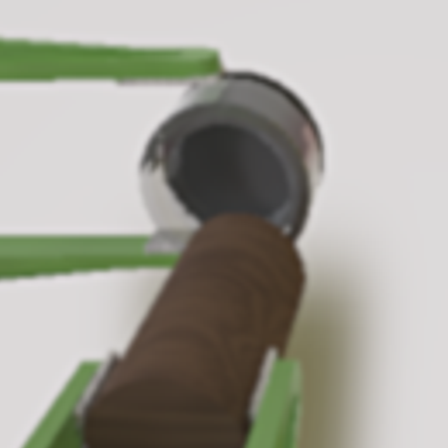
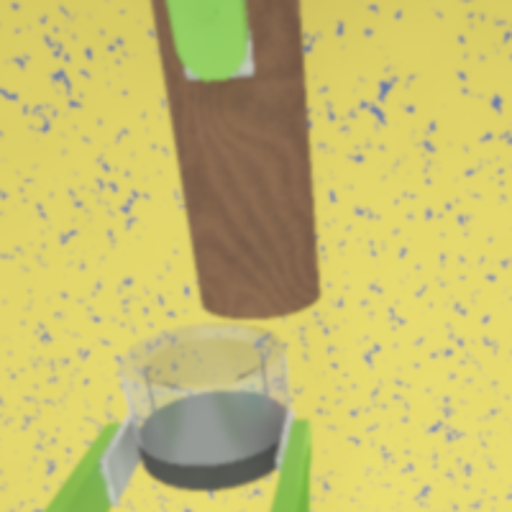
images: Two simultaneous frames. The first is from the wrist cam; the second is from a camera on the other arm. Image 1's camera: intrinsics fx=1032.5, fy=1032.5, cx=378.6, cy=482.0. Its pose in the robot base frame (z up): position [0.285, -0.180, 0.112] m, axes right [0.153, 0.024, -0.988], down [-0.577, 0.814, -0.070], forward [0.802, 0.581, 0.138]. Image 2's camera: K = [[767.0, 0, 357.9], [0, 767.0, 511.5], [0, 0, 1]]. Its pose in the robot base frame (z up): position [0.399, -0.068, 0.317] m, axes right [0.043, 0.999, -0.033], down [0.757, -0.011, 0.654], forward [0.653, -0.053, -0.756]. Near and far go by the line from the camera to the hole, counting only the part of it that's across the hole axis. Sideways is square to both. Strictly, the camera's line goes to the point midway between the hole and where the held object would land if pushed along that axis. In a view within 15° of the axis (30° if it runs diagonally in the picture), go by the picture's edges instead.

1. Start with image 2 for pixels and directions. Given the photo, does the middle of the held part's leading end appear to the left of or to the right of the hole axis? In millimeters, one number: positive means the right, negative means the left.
13.5

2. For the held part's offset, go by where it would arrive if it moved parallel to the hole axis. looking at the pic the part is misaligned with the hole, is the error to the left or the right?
to the right

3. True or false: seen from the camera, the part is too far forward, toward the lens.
False

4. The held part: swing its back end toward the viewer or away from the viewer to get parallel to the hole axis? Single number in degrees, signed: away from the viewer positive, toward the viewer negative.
0
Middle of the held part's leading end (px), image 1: (244, 273)
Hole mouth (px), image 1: (225, 191)
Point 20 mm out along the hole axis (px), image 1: (204, 230)
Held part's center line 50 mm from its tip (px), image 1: (186, 405)
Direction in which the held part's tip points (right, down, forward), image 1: [0.08, -0.58, 0.81]
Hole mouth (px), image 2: (202, 353)
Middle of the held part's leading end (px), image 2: (261, 297)
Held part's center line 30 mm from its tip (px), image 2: (242, 137)
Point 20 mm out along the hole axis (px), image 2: (186, 257)
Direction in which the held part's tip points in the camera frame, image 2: [0.04, 0.80, 0.59]
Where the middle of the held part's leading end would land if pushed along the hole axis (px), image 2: (266, 343)
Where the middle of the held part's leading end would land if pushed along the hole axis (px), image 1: (252, 252)
